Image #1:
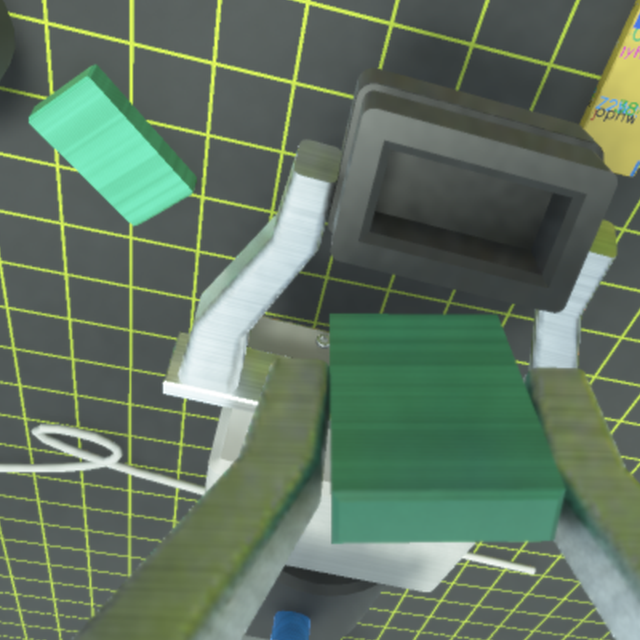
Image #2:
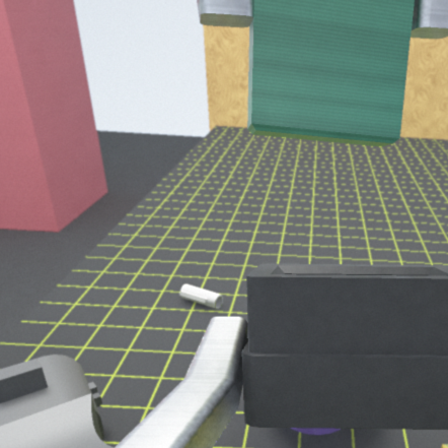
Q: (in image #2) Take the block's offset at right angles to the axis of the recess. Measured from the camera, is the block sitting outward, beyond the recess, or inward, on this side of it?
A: Inward

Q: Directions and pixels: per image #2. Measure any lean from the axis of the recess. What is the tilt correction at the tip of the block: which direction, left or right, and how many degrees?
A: Right, 3.1°

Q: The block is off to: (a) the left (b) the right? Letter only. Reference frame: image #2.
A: a

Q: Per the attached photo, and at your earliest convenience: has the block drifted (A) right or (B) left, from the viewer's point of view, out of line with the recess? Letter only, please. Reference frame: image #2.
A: B

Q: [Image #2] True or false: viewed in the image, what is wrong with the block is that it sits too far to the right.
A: False
